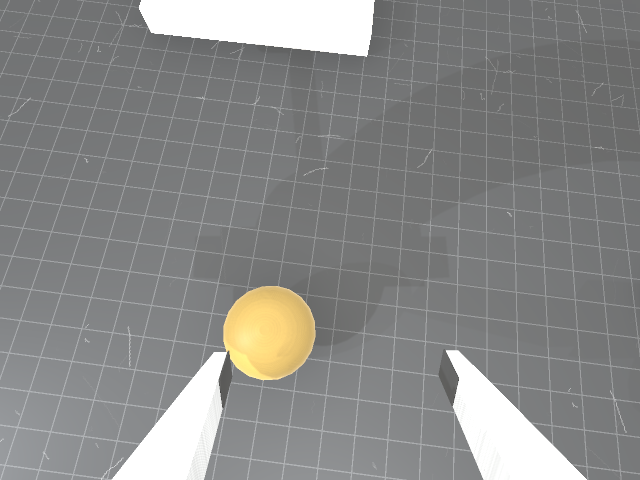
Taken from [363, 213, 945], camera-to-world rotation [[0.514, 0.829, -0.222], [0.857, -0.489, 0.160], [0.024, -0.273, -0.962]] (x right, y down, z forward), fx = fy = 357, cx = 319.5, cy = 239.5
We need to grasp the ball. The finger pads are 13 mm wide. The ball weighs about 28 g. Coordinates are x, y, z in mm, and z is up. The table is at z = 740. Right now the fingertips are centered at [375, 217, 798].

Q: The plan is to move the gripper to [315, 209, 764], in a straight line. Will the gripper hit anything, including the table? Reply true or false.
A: false

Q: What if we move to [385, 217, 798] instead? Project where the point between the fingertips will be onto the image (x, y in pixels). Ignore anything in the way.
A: [351, 388]

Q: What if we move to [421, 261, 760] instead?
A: [459, 395]

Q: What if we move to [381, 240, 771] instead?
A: [380, 345]

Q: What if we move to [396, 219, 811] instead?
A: [376, 418]

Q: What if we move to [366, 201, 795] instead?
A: [289, 364]

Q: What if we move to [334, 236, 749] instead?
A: [319, 272]
